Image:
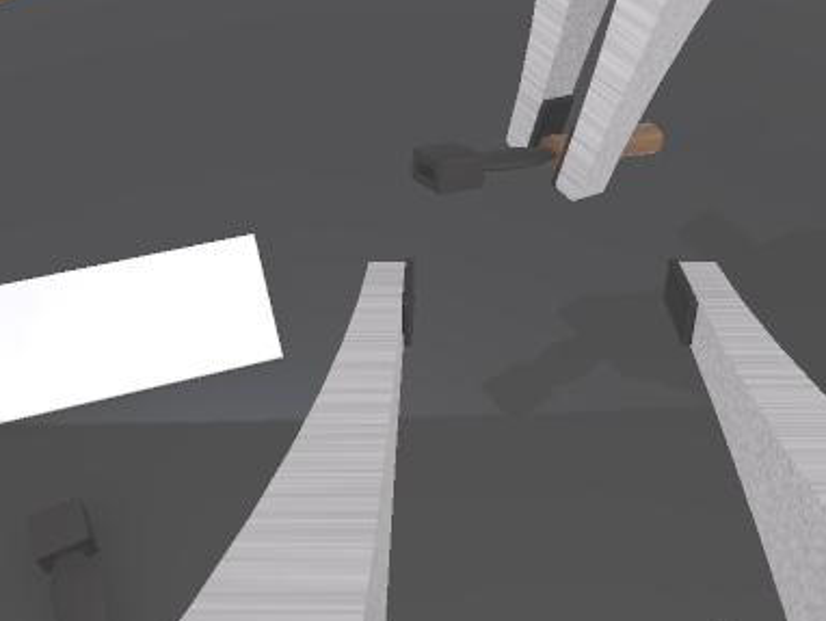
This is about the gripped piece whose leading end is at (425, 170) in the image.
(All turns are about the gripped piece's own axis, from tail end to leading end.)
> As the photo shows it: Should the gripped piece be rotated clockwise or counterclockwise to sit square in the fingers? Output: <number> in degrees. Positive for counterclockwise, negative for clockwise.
-17

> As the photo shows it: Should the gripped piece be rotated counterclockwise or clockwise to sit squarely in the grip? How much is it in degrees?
clockwise, 17°

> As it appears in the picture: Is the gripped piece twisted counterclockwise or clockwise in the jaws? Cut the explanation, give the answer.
counterclockwise

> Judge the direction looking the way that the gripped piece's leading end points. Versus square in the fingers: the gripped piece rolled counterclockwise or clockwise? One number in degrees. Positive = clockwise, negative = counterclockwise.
17
